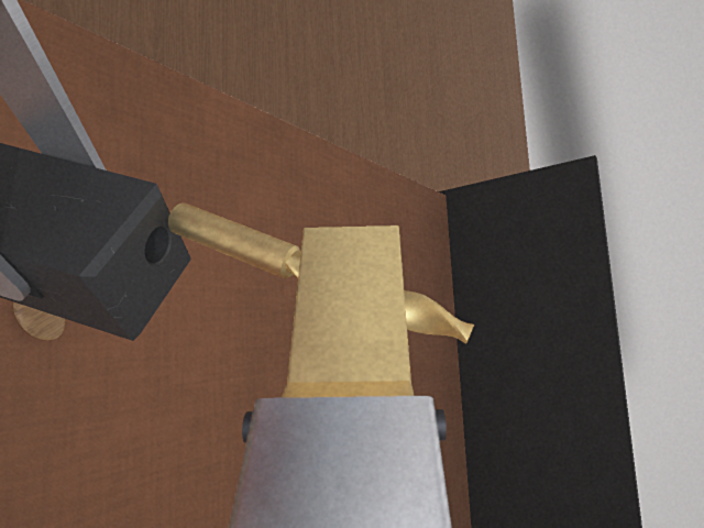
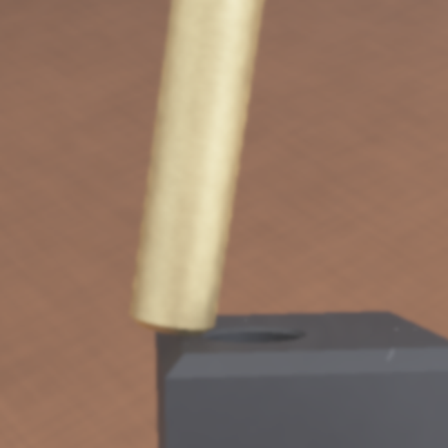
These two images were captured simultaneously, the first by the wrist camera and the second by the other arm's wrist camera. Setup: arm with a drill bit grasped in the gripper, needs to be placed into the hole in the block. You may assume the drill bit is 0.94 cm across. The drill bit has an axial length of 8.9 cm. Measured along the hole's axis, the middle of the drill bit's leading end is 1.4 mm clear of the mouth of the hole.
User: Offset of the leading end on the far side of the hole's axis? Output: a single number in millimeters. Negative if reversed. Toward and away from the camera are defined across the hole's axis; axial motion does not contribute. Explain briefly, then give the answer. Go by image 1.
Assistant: Image 1: leading end at x=177, y=217, hole at x=158, y=245
Image 2: leading end at x=170, y=327, hole at x=253, y=334
Let g be the gap along the axis, d the offset away from image 1's camera, and s the offset downward in image 1
s ≈ -9.4 mm
In image 1 it looks 2.6 mm out along the axis: 0.84 g + 0.54 d + 0.02 s = 2.6
In image 2 it looks -9.1 mm across the axis (right is positive): -0.64 d + 0.77 s = -9.1
Solving: g = 1.4 mm, d = 2.9 mm
Answer: 2.9
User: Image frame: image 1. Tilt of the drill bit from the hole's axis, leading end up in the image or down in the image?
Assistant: Up
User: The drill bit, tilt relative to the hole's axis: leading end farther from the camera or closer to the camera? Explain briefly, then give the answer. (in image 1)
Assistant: If it were straight, the drill bit would be seen about 58° from end-on
It's seen about 51° from end-on
Its back end leans 58 - 51 = 7° closer to the camera, so its leading end points farther from the camera
Answer: Farther
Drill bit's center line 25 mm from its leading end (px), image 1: x=247, y=245
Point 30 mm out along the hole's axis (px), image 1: x=254, y=272
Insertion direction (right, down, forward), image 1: [-0.95, -0.26, 0.16]
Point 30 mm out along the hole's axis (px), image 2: x=251, y=63
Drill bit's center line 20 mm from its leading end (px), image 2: x=197, y=144
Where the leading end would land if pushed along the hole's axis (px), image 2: x=171, y=340
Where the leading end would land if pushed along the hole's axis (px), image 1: x=173, y=216
